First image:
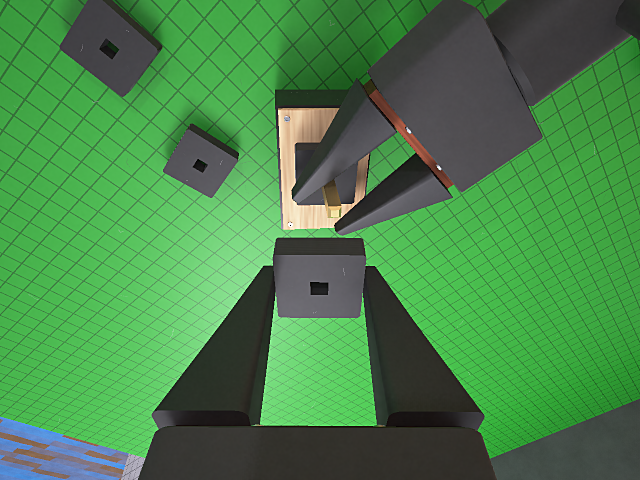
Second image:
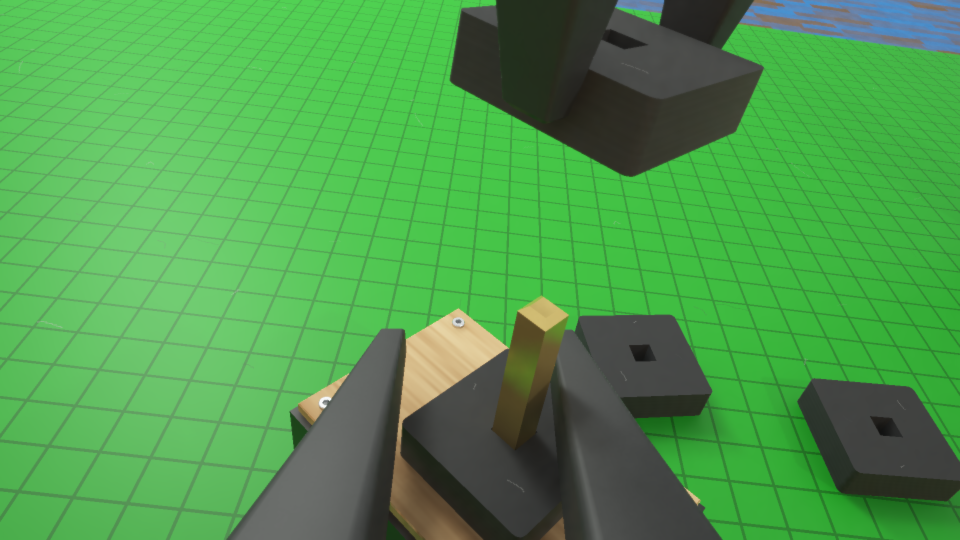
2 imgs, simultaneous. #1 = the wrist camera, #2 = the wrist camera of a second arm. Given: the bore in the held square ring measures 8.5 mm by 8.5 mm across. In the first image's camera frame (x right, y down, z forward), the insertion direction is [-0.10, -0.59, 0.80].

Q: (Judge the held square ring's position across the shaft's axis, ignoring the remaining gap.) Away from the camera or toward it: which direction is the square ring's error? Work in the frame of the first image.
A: Away from the camera.
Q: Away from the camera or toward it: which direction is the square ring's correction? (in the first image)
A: Toward the camera.
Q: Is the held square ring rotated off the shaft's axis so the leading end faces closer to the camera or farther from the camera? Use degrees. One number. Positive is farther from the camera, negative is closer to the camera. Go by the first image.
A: 1
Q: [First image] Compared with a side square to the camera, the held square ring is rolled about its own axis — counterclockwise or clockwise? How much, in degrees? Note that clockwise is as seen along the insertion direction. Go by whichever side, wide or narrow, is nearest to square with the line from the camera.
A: 0 deg
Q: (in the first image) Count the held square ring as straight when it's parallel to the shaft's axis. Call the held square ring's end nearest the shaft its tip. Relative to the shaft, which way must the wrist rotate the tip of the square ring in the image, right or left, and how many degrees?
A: Left, 6 degrees
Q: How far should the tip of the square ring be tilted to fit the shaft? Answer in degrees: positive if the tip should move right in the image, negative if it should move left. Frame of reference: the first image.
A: -6°
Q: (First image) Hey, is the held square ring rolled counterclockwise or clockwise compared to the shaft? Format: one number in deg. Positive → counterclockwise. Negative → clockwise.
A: 1
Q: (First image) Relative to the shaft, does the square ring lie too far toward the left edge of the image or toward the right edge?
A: It lies too far toward the left edge.
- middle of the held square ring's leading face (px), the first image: [319, 270]
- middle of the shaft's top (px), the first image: [335, 213]
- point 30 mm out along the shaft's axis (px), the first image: [342, 245]
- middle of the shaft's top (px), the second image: [544, 307]
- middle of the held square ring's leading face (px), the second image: [596, 107]
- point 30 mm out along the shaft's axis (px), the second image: [574, 188]
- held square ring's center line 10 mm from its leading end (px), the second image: [612, 55]
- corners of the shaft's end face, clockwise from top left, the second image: [529, 306], [543, 297], [559, 308], [545, 318]
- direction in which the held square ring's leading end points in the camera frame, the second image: [-0.19, 0.80, 0.57]
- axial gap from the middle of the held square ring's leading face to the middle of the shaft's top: 39.5 mm
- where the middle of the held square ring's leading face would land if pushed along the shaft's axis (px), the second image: [556, 265]
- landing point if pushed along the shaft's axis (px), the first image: [312, 224]
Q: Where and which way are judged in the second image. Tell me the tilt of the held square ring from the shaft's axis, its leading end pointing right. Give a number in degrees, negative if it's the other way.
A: -3
